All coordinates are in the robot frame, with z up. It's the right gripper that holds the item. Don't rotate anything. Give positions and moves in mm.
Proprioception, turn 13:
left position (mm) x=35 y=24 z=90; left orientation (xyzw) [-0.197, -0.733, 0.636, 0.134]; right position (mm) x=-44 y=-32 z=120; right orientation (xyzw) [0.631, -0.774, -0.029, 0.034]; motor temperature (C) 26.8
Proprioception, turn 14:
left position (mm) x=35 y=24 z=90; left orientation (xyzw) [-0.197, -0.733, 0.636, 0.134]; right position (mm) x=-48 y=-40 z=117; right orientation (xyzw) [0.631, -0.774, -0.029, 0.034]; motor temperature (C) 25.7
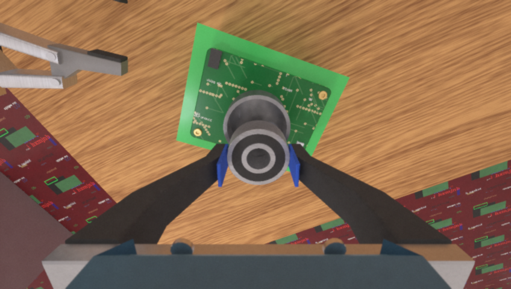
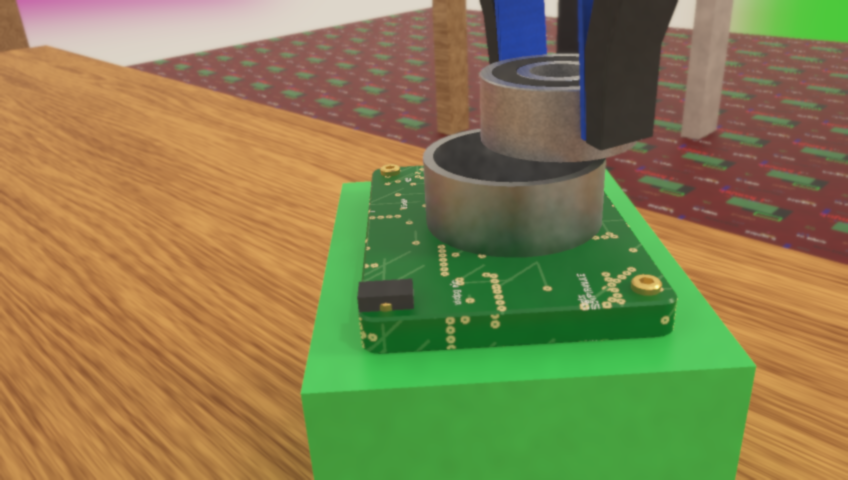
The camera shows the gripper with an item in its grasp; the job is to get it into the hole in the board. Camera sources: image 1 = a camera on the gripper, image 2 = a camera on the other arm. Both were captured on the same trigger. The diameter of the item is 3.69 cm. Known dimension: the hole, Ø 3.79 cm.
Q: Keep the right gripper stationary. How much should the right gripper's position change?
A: x=0 y=0 z=0
